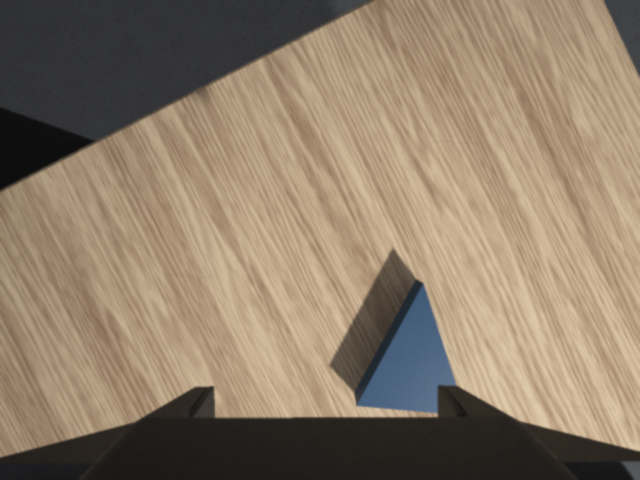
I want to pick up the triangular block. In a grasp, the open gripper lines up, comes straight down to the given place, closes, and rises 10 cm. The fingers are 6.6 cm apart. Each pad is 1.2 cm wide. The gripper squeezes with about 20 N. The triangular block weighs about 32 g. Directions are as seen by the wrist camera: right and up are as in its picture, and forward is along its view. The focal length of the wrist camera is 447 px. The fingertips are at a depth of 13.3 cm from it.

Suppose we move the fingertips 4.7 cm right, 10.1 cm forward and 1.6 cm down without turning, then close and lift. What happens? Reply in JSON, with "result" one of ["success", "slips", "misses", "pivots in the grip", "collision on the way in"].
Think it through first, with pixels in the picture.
Open fingertips: [350, 364] and [476, 363]
Their height above the table: 1.6 cm
Way in: clear.
The fingers overlap it by 0.3 cm from their tips.
Width at the pads: 4.1 cm
Once gripped, the pads press on it about 25° from head-on.
Weight: about 32 g
Center of mass: [411, 363], 0.2 cm horizontally from the middle of where it's gripped
The pads can hold that.
Answer: {"result": "success"}

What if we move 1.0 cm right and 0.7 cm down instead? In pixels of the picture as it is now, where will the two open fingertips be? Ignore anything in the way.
[250, 428] and [472, 428]

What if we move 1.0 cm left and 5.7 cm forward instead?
[222, 355] and [378, 354]

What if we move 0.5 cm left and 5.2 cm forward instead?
[232, 358] and [391, 357]
